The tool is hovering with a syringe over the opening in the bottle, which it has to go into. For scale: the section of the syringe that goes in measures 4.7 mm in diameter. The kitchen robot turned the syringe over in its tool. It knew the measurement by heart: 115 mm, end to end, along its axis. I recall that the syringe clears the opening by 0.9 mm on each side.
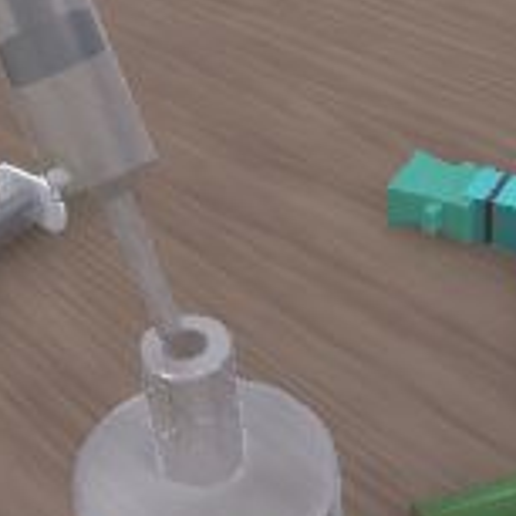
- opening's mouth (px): (184, 344)
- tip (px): (172, 335)
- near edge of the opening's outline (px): (187, 359)
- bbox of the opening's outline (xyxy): [161, 329, 207, 360]
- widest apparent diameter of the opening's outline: 46 px
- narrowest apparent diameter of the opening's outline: 31 px
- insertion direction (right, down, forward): [0.15, 0.83, 0.54]
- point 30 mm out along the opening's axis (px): (157, 165)
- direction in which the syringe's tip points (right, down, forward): [0.39, 0.92, 0.04]
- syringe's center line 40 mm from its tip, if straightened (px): (132, 84)
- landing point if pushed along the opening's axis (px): (174, 346)
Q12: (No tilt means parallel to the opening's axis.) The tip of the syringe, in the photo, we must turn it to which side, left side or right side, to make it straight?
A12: left
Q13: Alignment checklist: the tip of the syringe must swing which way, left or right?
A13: left
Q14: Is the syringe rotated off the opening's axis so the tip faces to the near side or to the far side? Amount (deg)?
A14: near side, 30 degrees
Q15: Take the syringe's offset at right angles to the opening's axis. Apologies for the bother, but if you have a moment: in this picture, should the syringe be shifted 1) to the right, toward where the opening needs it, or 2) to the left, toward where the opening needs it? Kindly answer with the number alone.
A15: 1
